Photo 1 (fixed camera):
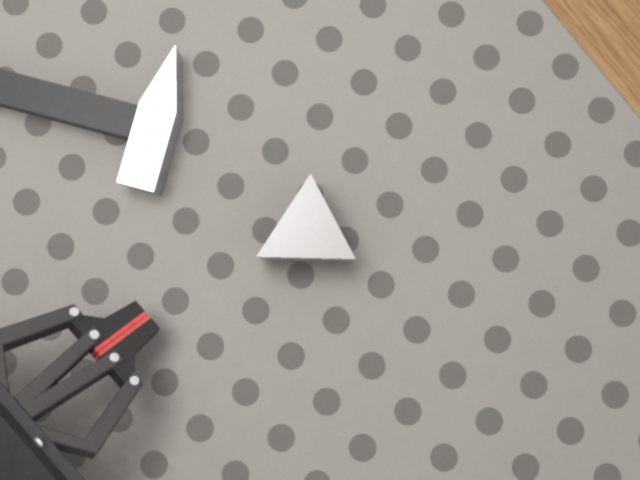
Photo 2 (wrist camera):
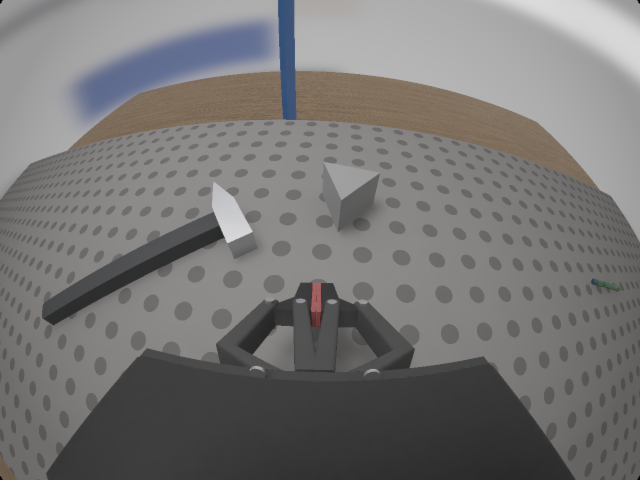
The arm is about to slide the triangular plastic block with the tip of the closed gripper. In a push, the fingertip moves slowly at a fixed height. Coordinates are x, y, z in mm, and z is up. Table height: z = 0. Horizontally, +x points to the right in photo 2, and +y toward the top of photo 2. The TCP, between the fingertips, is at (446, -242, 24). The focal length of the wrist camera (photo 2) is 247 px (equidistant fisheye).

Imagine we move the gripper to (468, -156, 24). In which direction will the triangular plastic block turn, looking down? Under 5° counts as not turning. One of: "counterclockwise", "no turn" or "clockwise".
no turn

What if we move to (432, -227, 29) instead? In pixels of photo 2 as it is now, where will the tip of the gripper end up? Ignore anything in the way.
(294, 262)

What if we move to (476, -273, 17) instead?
(368, 340)

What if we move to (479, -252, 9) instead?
(368, 312)

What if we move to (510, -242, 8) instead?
(409, 298)

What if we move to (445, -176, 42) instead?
(316, 192)

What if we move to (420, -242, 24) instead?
(274, 288)
